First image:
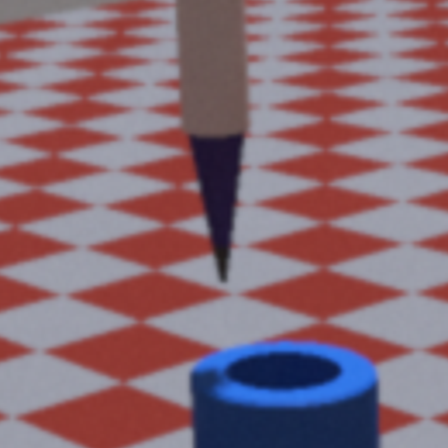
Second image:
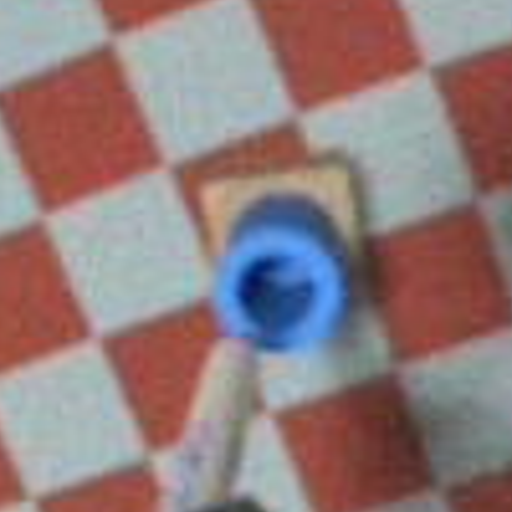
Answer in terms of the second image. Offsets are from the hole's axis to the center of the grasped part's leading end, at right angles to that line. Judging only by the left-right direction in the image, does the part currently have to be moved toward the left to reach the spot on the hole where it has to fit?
No

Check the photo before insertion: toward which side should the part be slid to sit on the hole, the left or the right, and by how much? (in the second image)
The right, 4.5 mm

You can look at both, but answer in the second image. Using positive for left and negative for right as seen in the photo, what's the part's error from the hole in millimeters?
+4.5 mm

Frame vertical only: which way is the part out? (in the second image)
Toward the bottom
